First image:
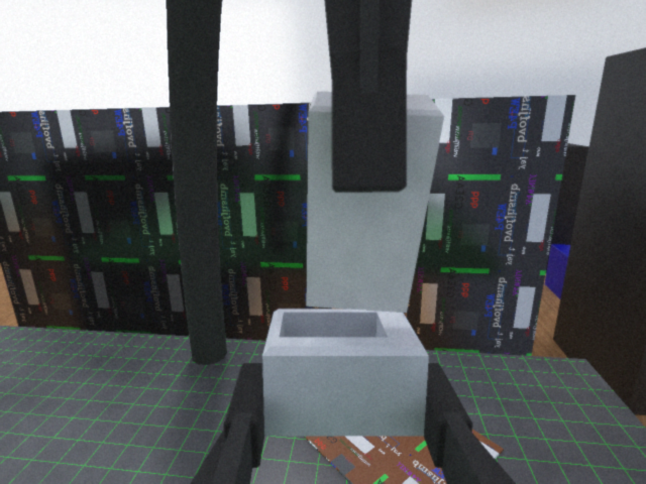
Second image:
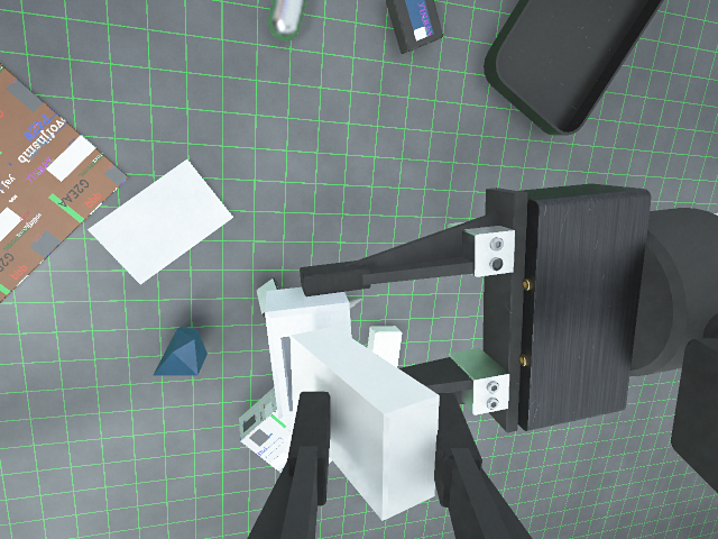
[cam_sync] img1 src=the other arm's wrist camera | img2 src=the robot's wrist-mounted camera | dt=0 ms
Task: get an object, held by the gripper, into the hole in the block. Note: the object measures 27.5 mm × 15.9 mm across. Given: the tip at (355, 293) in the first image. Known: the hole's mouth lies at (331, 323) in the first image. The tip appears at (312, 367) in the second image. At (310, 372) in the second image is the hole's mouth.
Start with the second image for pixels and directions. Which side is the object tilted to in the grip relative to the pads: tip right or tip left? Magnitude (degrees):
left, 30 deg
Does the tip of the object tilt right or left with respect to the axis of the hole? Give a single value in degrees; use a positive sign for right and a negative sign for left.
-21
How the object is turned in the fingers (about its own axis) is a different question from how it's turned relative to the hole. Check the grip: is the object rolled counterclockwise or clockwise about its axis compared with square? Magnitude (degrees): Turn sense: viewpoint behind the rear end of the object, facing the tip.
counterclockwise, 1 deg
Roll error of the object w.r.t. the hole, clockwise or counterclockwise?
clockwise
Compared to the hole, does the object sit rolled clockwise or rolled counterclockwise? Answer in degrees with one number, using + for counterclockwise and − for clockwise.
-4
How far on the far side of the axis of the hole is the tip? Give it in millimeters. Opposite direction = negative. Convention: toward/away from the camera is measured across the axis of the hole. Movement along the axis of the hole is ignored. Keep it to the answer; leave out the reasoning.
-7
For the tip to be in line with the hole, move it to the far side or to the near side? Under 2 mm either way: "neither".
far side
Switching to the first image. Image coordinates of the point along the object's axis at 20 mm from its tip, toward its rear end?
(361, 235)
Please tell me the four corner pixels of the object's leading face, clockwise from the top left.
(313, 275), (397, 281), (402, 312), (310, 306)
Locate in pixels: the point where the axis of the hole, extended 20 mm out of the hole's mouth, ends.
(332, 259)
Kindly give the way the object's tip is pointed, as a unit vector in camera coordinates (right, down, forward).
[-0.02, 0.85, 0.53]
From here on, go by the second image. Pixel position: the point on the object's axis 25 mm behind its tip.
(348, 401)
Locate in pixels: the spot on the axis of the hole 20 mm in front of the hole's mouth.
(314, 402)
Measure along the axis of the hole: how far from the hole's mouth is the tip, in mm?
10 mm
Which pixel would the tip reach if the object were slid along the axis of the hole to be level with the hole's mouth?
(310, 354)
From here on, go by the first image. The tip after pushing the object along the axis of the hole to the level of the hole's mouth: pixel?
(354, 324)
